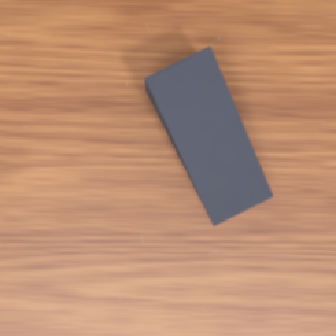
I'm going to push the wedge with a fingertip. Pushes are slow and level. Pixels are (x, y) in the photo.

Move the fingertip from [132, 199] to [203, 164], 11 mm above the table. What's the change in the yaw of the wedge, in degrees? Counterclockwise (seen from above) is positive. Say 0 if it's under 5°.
20

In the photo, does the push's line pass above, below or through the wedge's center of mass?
Below it

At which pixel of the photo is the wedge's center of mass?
[200, 120]

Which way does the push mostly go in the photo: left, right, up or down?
right
